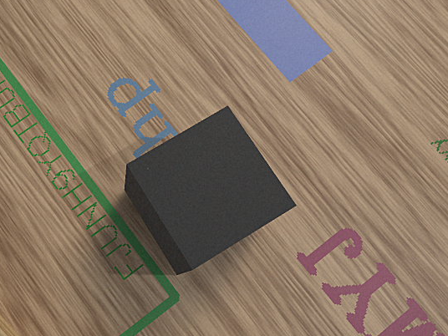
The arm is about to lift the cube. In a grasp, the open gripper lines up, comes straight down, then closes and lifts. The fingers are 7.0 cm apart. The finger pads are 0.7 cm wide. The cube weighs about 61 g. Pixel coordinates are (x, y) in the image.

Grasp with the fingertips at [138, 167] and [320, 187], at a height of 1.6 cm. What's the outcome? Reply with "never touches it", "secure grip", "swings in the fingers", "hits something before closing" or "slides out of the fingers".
hits something before closing
